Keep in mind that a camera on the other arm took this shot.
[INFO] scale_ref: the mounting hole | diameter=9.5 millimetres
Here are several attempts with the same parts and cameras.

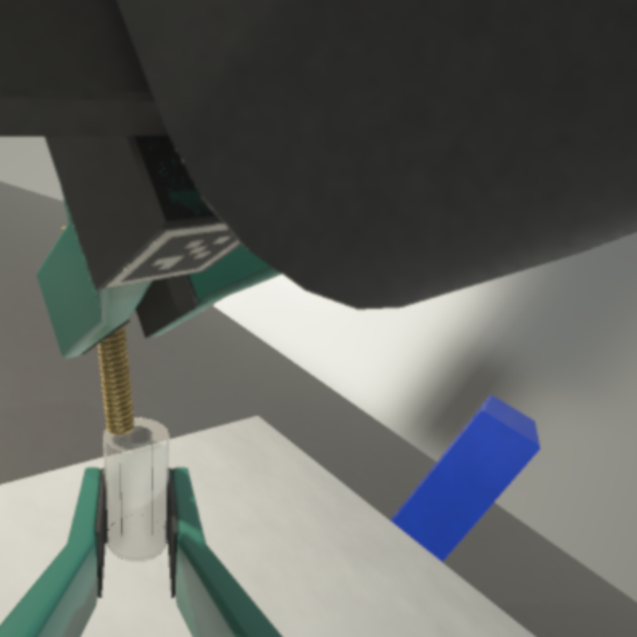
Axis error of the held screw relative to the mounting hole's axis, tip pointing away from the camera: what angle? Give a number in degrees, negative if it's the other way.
-2
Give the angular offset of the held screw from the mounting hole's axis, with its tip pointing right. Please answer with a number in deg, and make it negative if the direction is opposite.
4

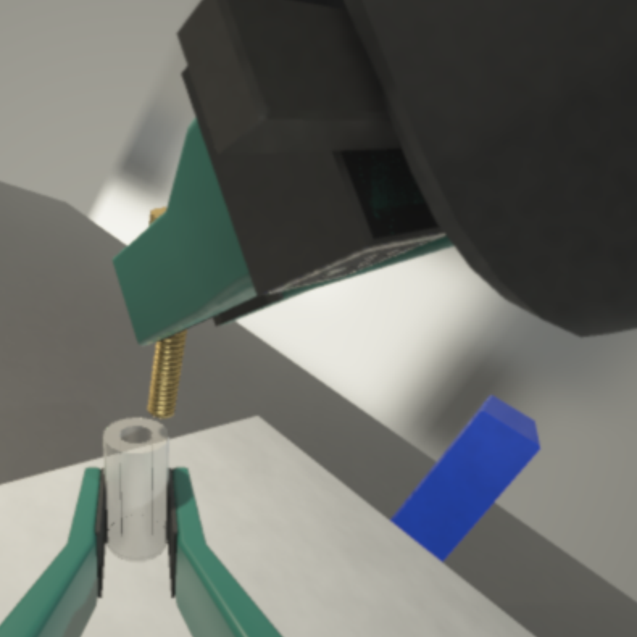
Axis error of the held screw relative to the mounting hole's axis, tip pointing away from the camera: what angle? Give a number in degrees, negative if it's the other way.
5
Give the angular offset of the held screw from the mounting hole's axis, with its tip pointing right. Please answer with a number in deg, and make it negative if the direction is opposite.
-6

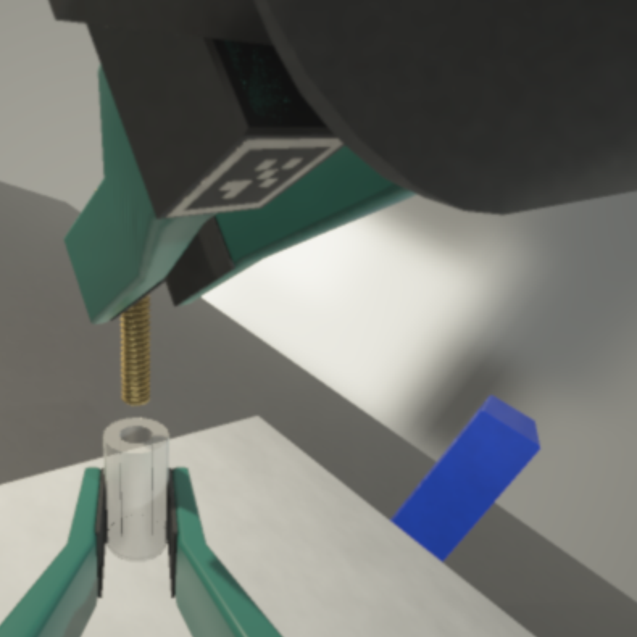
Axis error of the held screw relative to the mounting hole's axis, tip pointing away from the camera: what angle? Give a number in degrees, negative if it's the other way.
0
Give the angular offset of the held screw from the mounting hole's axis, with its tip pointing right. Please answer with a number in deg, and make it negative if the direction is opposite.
0

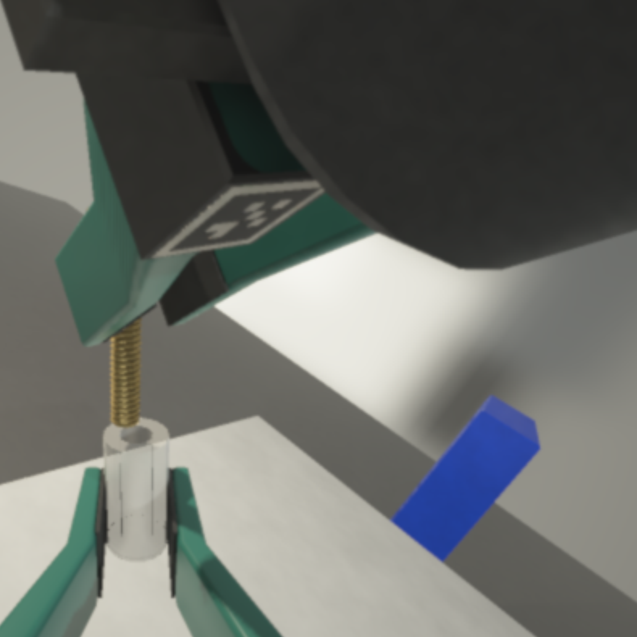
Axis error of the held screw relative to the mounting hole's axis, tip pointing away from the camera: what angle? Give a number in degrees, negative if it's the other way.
-1
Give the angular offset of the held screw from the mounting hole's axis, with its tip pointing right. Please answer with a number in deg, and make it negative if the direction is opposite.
-1

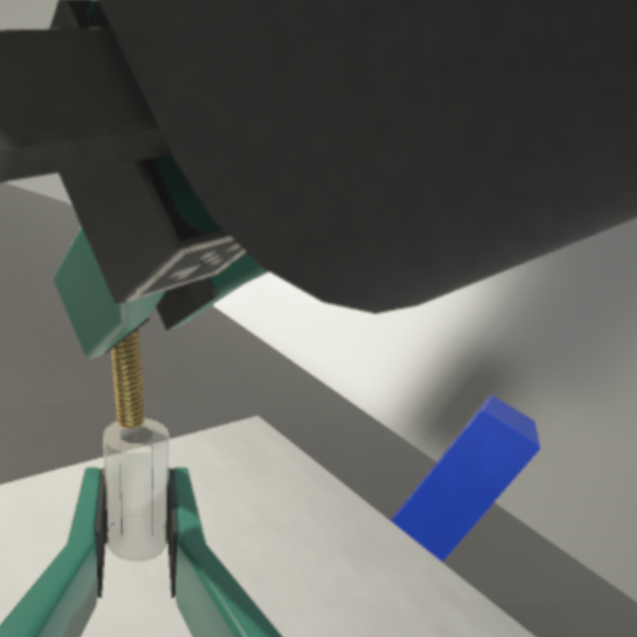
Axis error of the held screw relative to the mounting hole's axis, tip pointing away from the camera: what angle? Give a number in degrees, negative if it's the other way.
2
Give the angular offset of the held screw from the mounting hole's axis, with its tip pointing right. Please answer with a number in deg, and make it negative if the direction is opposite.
3

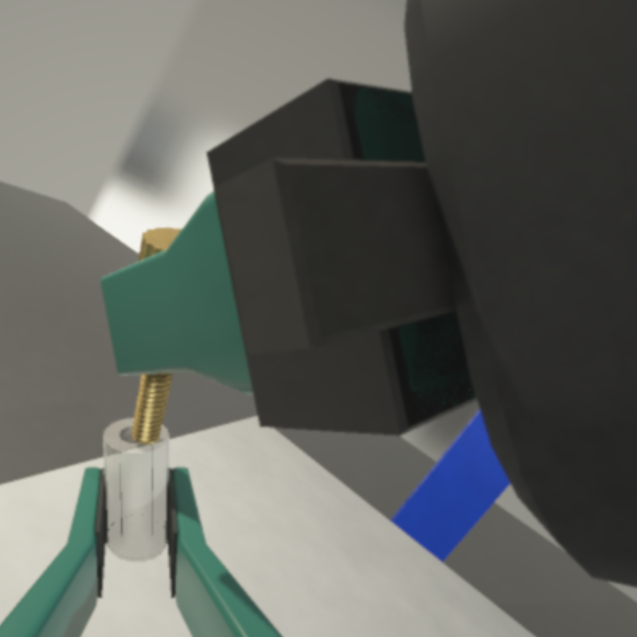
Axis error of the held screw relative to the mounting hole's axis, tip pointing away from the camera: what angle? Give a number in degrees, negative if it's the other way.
8
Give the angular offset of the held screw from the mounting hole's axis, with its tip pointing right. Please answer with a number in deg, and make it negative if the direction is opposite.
-9
